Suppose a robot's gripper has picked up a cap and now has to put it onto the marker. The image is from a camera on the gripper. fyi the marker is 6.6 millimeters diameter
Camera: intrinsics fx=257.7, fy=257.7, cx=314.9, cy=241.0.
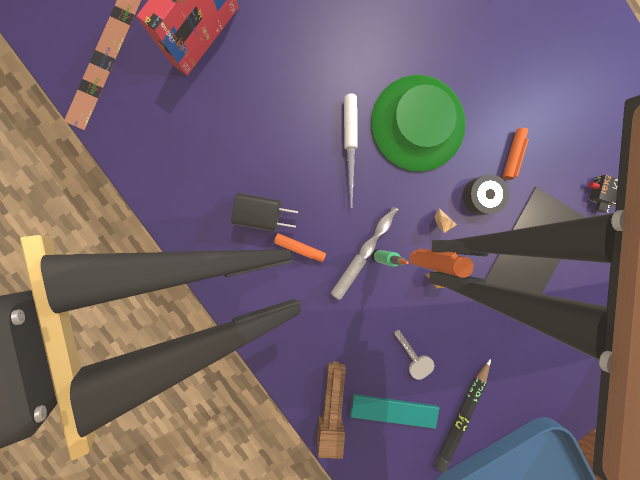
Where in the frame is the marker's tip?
(407, 262)
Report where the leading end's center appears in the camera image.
(416, 257)
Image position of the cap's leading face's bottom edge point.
(414, 265)
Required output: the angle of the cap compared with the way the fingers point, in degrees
15°
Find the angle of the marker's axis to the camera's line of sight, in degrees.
23°
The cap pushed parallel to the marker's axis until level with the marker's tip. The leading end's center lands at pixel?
(408, 256)
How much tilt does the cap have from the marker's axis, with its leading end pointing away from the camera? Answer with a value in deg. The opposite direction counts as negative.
0
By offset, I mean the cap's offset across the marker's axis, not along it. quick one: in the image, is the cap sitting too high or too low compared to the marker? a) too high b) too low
a
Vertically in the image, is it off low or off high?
High
